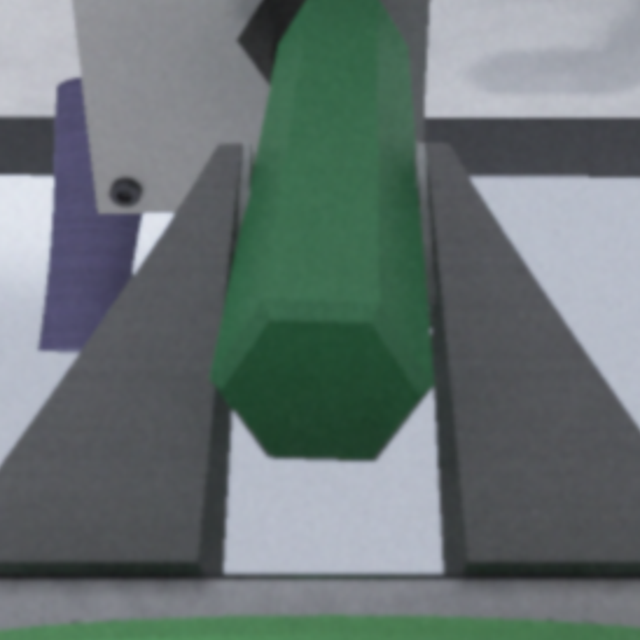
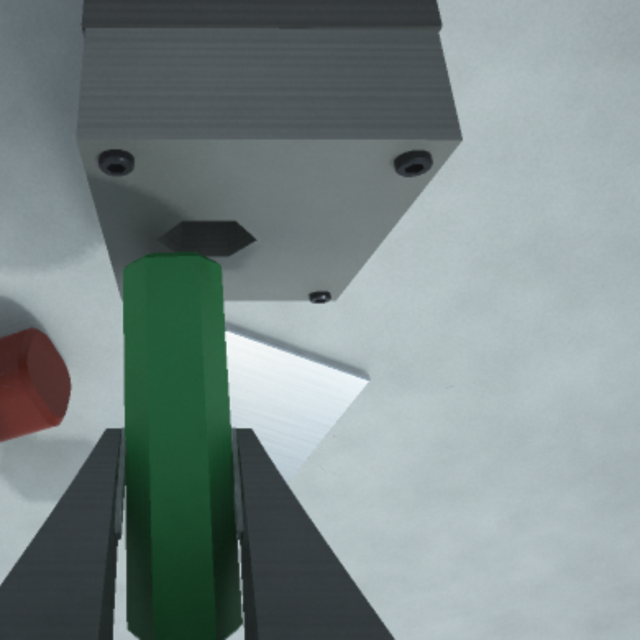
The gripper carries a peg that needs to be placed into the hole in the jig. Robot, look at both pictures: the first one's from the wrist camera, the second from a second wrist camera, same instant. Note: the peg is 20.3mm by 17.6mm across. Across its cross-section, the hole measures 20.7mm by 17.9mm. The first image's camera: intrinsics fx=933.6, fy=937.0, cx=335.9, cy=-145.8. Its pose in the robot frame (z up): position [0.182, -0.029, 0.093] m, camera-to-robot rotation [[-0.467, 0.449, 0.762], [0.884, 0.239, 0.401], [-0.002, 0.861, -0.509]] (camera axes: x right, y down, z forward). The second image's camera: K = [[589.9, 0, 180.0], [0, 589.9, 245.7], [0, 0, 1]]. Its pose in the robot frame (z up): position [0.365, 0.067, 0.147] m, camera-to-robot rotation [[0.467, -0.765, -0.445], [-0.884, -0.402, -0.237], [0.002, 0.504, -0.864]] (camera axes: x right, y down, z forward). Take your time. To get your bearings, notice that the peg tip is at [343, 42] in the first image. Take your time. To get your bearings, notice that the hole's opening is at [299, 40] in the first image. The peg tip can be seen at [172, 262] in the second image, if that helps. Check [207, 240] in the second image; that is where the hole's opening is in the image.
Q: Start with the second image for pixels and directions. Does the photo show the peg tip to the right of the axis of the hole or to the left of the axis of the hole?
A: Left
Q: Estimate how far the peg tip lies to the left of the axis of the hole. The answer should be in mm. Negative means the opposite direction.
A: 7.2
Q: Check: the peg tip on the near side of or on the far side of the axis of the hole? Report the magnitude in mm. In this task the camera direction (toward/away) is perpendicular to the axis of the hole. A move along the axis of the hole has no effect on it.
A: Far side, 2.2 mm
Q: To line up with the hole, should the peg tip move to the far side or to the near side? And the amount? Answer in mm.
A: Near side, 2.2 mm
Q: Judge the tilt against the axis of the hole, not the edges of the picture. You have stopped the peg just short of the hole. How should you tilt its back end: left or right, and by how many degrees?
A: Left, 2°
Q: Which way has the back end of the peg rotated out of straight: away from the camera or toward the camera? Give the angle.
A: Away from the camera, 7°
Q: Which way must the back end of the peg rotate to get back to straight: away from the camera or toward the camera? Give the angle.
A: Toward the camera, 7°
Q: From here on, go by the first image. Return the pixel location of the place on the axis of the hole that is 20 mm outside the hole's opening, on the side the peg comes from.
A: [294, 120]
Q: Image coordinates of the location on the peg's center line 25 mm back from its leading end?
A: [337, 130]
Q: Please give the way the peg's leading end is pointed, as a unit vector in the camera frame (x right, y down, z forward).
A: [0.04, -0.27, 0.96]
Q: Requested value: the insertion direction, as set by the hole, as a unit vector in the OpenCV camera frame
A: [0.00, -0.39, 0.92]
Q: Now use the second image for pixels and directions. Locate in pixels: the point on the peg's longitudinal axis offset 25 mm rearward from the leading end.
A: [176, 386]
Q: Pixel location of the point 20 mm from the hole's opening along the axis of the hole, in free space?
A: [208, 335]
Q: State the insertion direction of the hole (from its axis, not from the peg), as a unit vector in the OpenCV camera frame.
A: [0.00, -0.92, 0.40]
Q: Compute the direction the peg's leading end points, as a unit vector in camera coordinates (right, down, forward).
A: [-0.04, -0.96, 0.28]
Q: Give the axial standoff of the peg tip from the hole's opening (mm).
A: 4.0 mm
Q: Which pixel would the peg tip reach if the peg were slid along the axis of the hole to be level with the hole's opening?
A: [172, 244]
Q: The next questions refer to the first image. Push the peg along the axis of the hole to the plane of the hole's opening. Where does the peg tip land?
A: [343, 28]
